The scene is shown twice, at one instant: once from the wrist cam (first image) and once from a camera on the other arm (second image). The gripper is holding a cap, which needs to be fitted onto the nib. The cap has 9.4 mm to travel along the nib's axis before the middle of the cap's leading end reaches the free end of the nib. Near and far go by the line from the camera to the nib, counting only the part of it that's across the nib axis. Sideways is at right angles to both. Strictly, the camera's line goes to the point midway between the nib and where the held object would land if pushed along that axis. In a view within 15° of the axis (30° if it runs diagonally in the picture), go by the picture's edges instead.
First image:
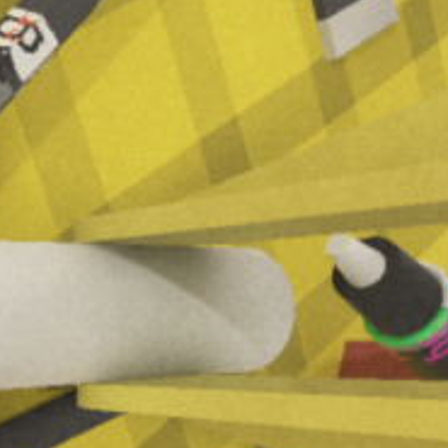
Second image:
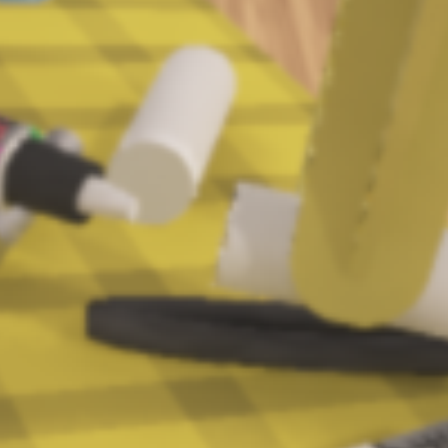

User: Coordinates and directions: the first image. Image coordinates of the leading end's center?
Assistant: [242, 309]
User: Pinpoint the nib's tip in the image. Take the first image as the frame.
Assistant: [337, 244]
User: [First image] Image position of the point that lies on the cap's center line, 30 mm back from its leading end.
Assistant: [73, 313]
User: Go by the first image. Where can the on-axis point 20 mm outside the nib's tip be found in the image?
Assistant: [258, 176]
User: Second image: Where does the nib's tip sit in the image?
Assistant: [133, 210]
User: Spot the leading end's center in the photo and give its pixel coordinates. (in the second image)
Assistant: [225, 233]
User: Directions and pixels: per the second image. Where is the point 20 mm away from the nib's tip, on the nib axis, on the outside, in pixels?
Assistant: [252, 253]
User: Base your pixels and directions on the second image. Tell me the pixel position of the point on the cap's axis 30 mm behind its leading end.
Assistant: [414, 275]
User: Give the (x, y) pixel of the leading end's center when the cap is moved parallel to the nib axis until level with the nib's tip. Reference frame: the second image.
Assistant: [172, 214]
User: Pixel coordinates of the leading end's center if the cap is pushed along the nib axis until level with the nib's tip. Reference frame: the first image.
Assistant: [280, 336]
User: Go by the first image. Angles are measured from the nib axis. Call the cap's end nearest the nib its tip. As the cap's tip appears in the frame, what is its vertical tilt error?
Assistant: Tip tilted up
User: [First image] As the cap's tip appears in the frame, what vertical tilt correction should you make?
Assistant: Tip tilted down
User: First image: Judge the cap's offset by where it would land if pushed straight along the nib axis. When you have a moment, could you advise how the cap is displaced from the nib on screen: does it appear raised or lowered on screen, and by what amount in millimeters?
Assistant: Lowered, 14 mm
